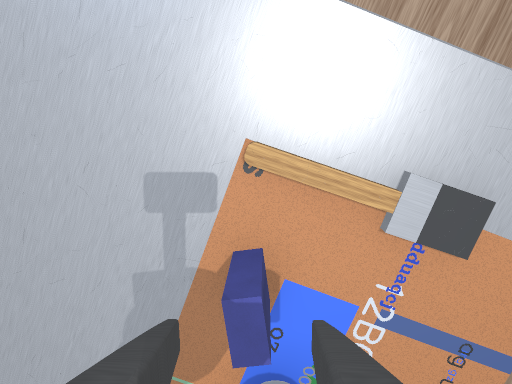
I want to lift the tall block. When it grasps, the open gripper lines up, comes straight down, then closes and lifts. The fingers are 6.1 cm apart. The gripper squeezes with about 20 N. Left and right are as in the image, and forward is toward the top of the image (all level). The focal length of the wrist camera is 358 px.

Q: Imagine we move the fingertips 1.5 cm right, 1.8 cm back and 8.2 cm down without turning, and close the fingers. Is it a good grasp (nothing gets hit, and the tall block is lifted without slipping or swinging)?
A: No.

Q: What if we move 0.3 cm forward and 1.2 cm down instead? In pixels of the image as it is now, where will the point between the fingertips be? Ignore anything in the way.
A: (246, 315)

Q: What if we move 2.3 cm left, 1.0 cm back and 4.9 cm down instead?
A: (212, 300)
